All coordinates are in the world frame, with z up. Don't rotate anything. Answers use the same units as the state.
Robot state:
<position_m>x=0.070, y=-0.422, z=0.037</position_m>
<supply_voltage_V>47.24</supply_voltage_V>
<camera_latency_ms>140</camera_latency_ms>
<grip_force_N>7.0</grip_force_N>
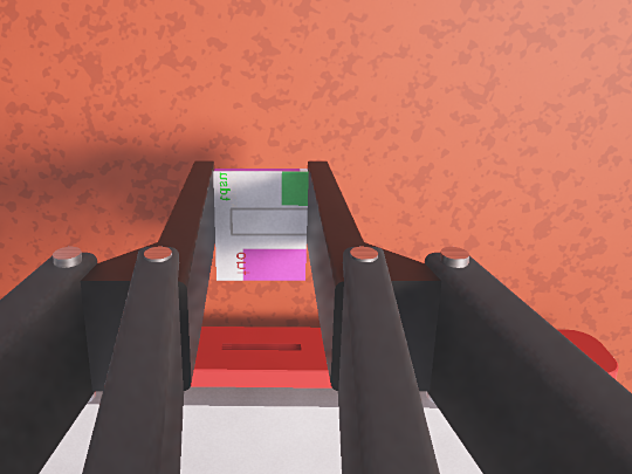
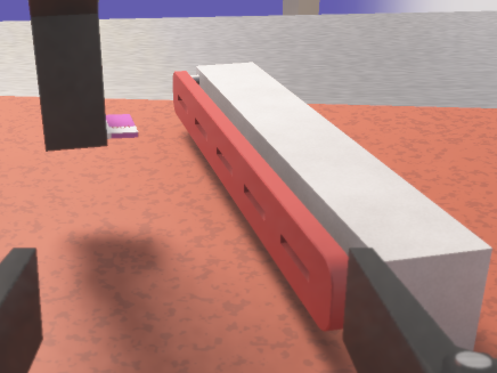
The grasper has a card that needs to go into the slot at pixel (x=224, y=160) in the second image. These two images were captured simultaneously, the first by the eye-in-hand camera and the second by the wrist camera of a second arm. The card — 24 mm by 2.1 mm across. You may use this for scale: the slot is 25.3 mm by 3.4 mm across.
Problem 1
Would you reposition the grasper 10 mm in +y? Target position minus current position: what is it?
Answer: x=0.000, y=0.010, z=0.000
